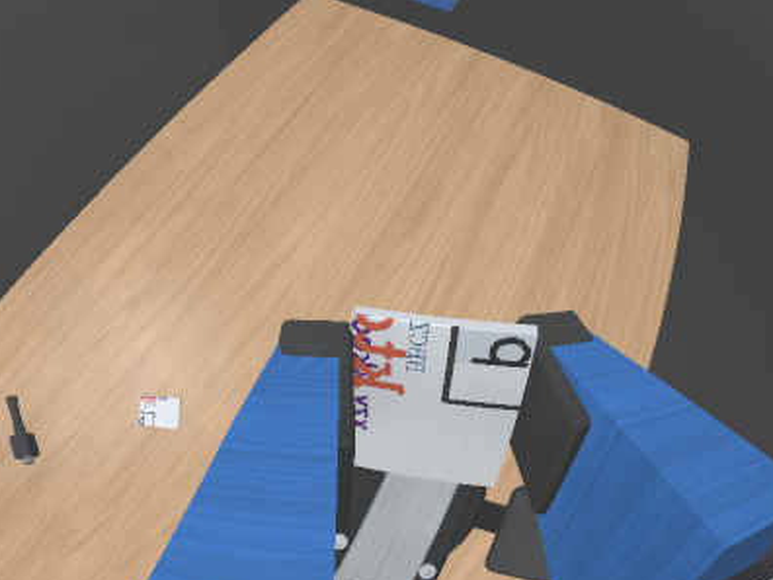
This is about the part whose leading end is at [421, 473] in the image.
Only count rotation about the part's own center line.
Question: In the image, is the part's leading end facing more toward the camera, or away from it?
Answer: Away
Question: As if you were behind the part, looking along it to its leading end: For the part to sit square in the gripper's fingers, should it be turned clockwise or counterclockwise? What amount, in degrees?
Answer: Counterclockwise, 18°
